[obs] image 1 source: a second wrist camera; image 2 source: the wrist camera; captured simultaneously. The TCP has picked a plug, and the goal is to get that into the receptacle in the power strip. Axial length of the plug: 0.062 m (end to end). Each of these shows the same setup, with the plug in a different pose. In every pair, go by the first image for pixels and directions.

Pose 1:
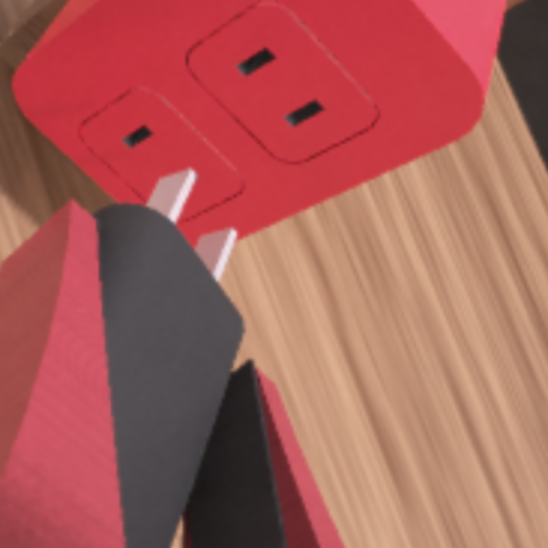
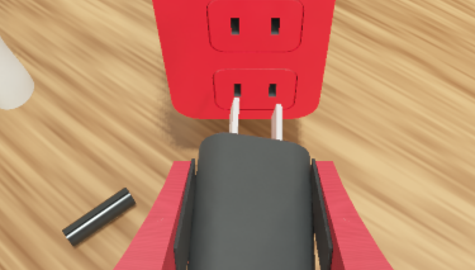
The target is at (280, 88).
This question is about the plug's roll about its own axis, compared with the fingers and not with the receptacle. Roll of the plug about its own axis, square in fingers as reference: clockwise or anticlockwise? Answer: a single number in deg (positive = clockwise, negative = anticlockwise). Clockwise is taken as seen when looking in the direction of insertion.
12
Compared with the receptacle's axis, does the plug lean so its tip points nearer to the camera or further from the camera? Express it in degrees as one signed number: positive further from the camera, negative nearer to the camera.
4
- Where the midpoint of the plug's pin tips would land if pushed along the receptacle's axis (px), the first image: (243, 110)

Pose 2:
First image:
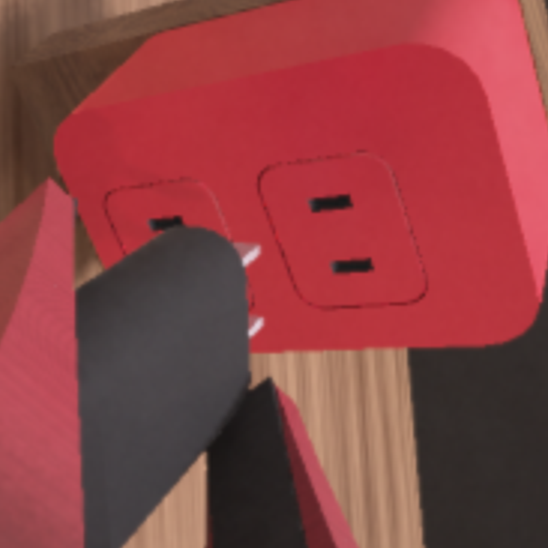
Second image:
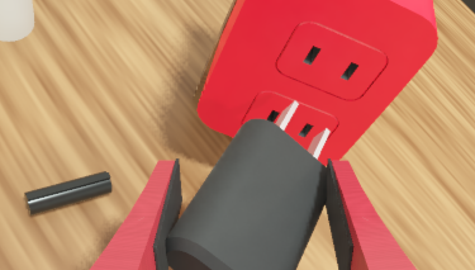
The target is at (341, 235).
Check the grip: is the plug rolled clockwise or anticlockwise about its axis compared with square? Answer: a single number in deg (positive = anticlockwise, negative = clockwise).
-35
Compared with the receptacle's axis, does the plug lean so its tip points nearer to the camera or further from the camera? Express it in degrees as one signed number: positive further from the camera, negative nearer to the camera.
13
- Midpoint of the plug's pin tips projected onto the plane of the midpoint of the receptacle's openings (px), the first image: (268, 241)
